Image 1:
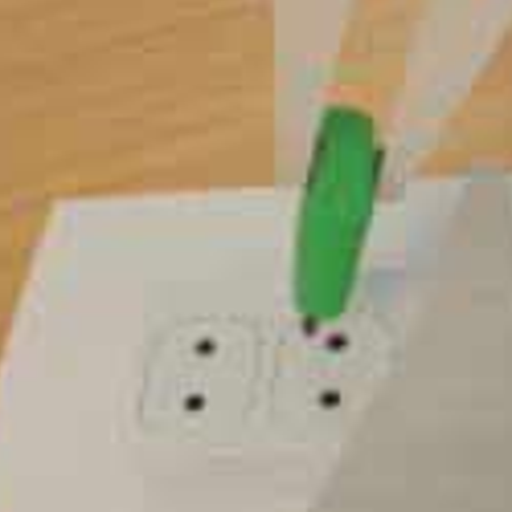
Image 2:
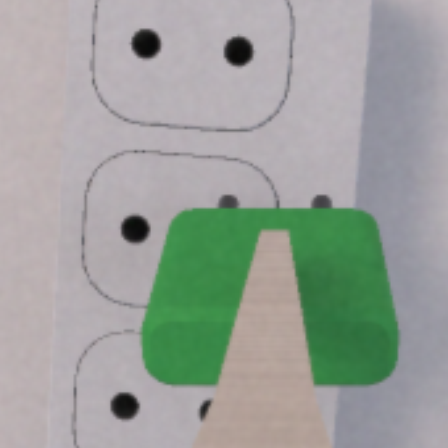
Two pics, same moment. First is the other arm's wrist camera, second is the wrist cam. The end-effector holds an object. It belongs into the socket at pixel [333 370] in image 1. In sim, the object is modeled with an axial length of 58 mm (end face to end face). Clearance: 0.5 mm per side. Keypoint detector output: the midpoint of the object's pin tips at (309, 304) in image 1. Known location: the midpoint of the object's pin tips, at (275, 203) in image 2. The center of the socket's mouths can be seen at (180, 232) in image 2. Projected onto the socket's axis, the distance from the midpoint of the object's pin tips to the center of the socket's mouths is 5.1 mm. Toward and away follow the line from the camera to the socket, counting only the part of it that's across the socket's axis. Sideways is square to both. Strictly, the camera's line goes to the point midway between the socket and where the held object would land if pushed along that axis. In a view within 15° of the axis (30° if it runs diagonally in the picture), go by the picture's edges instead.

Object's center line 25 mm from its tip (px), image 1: (323, 246)
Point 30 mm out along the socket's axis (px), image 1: (311, 301)
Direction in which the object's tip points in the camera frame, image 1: [-0.29, 0.63, 0.72]
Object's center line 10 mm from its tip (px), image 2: (274, 223)
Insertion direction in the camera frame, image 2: [-0.01, -0.13, 0.99]
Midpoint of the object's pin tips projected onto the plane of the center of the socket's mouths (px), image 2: (275, 202)
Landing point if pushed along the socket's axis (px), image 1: (312, 315)
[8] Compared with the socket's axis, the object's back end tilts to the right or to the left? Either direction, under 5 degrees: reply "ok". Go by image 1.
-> Right
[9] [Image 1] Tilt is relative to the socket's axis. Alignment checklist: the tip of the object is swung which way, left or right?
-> left
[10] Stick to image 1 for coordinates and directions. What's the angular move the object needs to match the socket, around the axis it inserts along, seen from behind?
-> 4.6 degrees clockwise
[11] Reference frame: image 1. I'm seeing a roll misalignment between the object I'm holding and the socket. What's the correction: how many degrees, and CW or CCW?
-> 4.6° CW
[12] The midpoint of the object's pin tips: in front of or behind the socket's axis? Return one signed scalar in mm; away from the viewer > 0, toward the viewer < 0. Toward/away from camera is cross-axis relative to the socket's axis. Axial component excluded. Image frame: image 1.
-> 20.9
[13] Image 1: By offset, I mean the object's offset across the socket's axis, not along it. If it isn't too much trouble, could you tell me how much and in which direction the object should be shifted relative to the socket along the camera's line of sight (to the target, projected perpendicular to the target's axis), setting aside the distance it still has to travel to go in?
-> 20.9 mm toward the camera
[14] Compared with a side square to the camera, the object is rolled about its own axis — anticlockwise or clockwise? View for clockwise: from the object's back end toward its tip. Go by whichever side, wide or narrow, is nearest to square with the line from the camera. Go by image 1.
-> Anticlockwise
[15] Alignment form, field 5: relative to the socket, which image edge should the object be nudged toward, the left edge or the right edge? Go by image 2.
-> Left edge
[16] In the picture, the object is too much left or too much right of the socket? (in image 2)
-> Too much right
